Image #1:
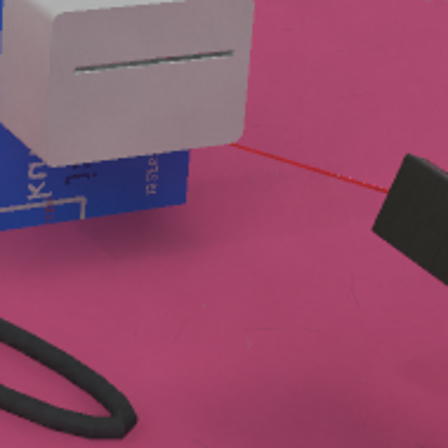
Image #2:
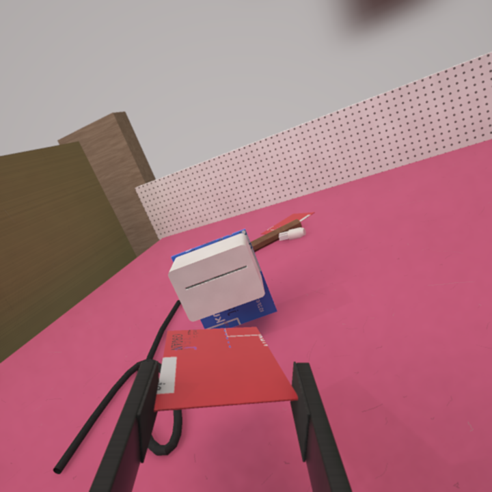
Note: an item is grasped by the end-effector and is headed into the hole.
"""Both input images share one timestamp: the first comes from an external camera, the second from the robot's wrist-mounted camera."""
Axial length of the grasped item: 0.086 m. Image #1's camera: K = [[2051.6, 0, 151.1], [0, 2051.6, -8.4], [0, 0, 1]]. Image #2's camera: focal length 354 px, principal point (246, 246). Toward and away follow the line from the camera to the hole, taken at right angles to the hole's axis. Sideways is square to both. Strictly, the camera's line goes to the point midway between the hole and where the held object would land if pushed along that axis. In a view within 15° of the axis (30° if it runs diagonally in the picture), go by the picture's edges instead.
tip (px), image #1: (299, 164)
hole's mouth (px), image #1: (156, 61)
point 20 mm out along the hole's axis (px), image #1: (187, 83)
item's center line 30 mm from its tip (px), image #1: (377, 188)
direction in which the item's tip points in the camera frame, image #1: [-0.62, -0.15, 0.77]
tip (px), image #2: (212, 329)
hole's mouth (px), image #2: (216, 277)
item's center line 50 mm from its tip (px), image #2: (220, 363)
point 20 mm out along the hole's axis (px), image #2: (214, 287)
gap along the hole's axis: 81.8 mm
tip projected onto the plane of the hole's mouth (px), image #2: (218, 278)
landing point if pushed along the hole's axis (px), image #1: (160, 64)

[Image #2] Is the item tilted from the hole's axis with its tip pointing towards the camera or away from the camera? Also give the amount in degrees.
away, 12.4°

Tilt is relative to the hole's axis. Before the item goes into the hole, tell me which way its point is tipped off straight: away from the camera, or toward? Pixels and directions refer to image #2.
Away

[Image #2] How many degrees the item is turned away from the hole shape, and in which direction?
22.4° clockwise

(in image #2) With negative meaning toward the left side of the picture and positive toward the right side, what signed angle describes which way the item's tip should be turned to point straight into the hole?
+5.9°

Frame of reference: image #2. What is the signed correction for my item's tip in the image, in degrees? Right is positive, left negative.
5.9°
